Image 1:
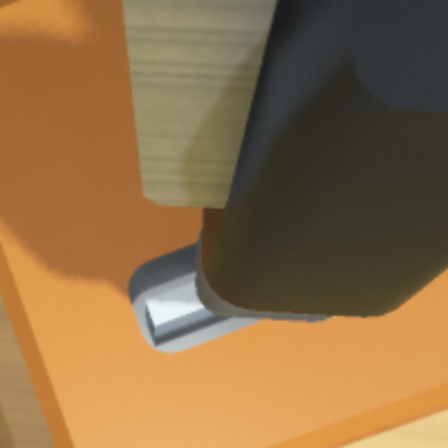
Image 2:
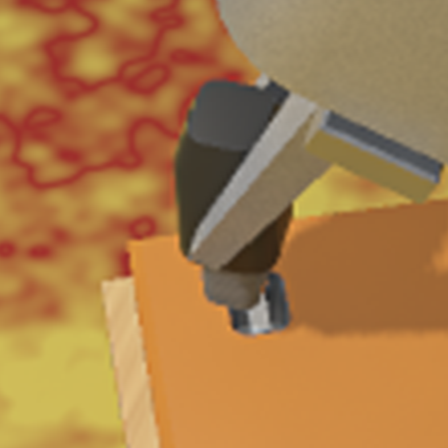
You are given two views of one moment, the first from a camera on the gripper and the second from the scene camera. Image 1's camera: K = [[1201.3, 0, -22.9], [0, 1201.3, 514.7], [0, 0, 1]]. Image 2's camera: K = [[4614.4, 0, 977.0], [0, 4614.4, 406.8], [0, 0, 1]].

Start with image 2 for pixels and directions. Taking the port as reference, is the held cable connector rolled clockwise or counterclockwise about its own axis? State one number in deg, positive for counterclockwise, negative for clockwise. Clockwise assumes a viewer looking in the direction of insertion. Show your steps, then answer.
Across its leading end, its midline runs from [210, 268] to [267, 280]
Matched to the port, that would run from [209, 277] to [268, 270]
So it's rolled about 23° clockwise
=> -23

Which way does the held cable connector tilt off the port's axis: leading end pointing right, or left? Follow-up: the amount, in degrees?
1° left

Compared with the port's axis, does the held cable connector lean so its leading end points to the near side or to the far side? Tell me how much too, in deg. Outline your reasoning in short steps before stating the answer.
If it were straight, the held cable connector would be seen about 42° from end-on
It's seen about 33° from end-on
Its back end leans 42 - 33 = 9° to the near side, so its leading end points to the far side
=> 9° to the far side

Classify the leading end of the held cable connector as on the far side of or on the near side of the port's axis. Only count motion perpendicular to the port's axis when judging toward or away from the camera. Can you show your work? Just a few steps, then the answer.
Image 2: leading end at [238, 274], port at [257, 302]
Image 1: leading end at [270, 268], port at [200, 292]
Let g be the gap along the axis, d the offset away from image 2's camera, and s the offset to the right in image 2
s ≈ -2.1 mm
In image 2 it looks 4.1 mm out along the axis: 0.66 g + 0.75 d = 4.1
In image 1 it looks 4.9 mm across the axis (right is positive): -0.9 d - 0.43 s = 4.9
Solving: g = 11.3 mm, d = -4.4 mm
=> near side

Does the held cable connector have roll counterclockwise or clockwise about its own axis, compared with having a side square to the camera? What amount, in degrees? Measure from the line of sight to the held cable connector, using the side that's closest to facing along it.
17° clockwise

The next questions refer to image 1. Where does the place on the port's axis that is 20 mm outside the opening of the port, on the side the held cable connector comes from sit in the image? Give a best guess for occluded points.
[210, 228]

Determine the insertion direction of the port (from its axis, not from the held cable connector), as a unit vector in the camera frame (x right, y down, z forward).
[0.15, 0.03, 0.99]

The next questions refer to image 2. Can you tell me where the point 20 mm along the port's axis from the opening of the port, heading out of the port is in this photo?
[248, 205]

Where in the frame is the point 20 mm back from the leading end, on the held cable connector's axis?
[234, 191]

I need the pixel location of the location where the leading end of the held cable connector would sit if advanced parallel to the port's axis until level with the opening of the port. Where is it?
[244, 328]

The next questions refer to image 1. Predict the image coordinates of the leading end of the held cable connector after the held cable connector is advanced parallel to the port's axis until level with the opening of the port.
[257, 300]

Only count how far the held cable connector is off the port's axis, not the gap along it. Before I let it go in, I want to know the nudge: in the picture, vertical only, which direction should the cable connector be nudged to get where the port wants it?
Up

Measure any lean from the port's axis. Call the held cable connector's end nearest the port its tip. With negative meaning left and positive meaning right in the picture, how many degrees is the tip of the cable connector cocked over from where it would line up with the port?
-8°
